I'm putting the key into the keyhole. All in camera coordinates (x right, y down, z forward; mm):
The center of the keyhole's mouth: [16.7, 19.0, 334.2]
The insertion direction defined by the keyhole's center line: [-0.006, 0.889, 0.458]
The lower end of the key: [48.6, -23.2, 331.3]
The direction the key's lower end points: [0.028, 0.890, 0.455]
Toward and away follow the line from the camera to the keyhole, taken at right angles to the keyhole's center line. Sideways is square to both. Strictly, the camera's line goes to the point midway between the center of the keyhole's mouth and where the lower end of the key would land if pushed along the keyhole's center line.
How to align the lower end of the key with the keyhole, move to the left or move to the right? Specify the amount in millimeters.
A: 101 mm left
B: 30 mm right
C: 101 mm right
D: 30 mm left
D
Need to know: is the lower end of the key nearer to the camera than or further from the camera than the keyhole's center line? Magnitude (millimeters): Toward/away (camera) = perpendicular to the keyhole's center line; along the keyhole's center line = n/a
further, 20 mm
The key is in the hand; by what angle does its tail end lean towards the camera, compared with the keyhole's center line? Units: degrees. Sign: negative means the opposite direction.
0
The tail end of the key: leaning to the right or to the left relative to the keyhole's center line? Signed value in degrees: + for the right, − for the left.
-2
